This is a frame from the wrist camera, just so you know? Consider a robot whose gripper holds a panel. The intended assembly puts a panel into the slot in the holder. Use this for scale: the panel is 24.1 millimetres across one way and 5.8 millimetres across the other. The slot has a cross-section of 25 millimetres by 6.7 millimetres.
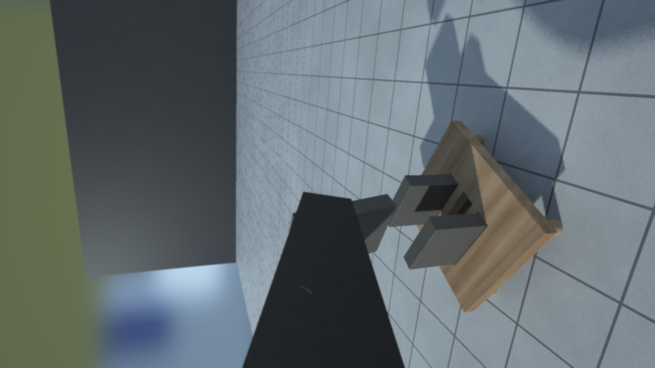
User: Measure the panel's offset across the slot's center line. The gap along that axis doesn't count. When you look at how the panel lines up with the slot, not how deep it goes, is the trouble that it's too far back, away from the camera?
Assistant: No

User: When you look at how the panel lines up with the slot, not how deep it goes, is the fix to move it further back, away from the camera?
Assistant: Yes

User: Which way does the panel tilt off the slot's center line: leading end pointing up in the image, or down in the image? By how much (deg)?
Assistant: up, 8.1°

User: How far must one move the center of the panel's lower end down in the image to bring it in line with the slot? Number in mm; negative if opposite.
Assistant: 0.1

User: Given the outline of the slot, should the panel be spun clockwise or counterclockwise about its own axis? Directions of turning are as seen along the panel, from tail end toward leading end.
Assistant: clockwise

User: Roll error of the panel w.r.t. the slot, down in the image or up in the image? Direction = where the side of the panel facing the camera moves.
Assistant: up

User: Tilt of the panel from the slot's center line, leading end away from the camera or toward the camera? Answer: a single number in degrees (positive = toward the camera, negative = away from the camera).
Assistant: -5.6

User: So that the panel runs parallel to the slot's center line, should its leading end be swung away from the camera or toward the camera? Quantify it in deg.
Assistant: toward, 5.6°

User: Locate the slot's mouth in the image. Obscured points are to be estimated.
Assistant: [452, 219]

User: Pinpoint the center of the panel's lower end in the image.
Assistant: [382, 223]

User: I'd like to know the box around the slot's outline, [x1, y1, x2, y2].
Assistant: [435, 191, 472, 244]

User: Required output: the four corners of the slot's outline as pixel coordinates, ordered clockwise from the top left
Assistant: [463, 191], [472, 204], [442, 244], [435, 231]

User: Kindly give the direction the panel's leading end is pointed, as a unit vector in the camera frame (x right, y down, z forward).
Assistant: [0.88, -0.15, 0.45]

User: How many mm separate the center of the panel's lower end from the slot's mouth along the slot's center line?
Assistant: 33.6 mm

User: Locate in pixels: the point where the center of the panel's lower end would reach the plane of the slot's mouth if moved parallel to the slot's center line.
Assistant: [458, 218]

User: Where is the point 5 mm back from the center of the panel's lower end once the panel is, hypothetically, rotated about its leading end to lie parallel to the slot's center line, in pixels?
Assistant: [369, 224]
